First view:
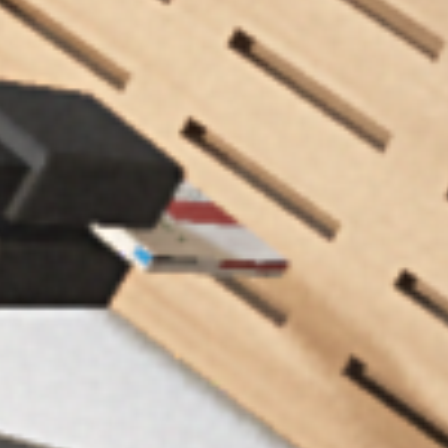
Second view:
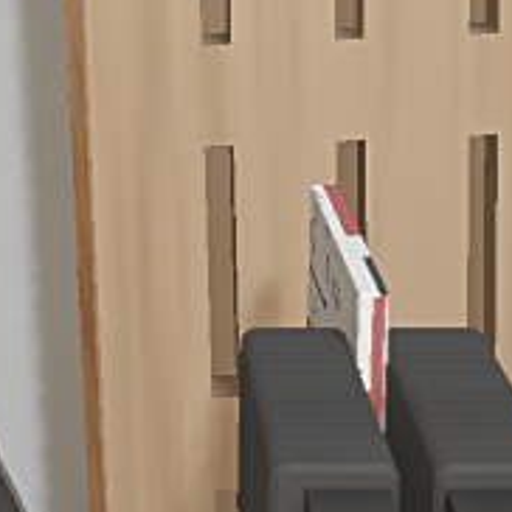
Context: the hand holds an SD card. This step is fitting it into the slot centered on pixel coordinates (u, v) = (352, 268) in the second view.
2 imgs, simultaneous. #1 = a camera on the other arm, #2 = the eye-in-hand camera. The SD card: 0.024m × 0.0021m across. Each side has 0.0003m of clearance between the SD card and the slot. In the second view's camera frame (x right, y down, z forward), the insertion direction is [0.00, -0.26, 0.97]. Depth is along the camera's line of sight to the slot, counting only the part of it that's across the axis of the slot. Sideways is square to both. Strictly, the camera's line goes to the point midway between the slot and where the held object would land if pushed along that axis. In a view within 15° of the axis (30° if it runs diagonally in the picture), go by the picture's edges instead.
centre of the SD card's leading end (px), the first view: (212, 211)
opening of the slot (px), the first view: (259, 178)
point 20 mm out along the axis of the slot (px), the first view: (177, 169)
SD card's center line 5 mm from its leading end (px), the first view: (191, 209)
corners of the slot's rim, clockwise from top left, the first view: (188, 115), (342, 223), (331, 243), (178, 134)
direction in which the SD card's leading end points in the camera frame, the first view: [0.47, -0.12, 0.87]
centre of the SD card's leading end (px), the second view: (318, 314)
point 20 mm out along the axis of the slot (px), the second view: (382, 337)
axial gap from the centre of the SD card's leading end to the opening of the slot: 9.5 mm
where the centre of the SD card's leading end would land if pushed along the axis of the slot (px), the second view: (307, 283)
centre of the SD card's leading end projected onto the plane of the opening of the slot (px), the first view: (250, 214)
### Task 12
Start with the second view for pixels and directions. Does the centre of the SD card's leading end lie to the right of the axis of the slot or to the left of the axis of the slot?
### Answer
left
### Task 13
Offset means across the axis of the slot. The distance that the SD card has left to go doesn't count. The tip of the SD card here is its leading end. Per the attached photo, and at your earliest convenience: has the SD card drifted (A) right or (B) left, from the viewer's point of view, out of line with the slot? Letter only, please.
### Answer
B
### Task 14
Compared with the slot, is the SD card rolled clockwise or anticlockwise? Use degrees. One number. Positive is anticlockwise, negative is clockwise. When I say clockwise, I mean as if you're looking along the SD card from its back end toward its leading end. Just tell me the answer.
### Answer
-2
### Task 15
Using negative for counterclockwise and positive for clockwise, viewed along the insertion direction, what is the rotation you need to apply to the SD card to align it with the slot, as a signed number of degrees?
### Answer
-2°
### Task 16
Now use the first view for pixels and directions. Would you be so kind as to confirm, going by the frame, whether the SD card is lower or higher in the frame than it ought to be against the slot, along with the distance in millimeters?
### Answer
Lower, 4.3 mm
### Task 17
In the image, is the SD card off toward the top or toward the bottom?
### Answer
Bottom
